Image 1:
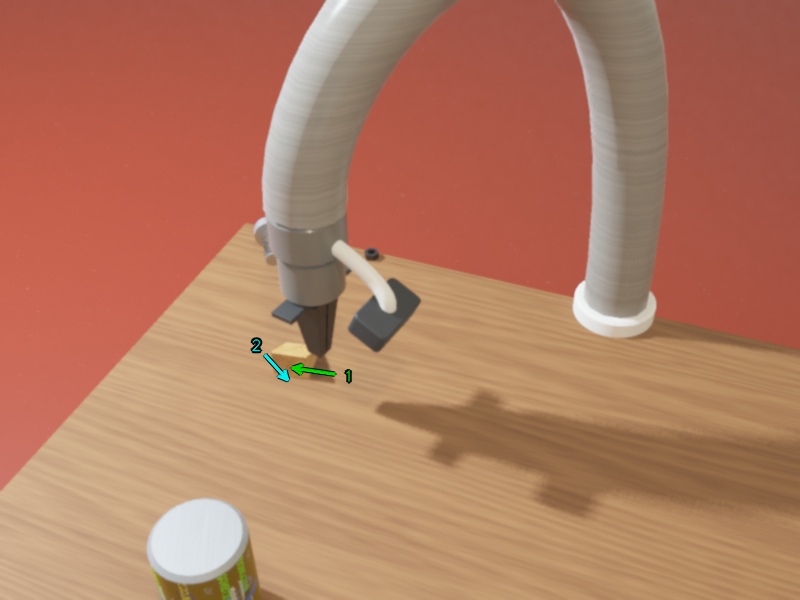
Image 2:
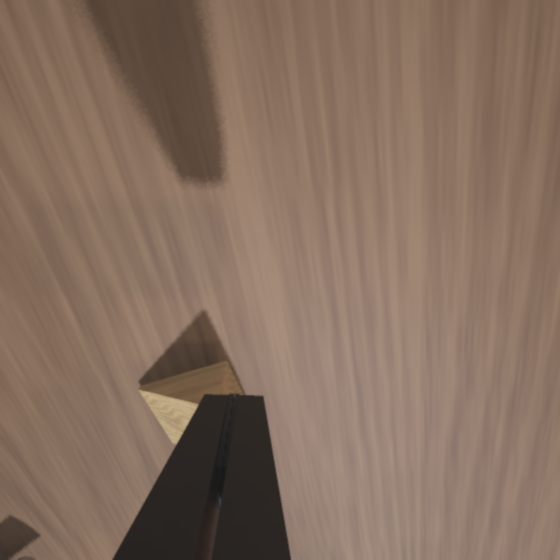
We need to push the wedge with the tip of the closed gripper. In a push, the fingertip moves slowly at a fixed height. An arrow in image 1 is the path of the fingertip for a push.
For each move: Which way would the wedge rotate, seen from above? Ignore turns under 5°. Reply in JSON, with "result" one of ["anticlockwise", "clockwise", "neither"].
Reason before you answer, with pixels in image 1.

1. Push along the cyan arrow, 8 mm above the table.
Center of mass: (295, 358)
Path: (265, 355) to (287, 379)
Looking along the push, its line passes 22 mm right of the center of mass.
Pushing on the right turns it counterclockwise.
Answer: {"result": "anticlockwise"}
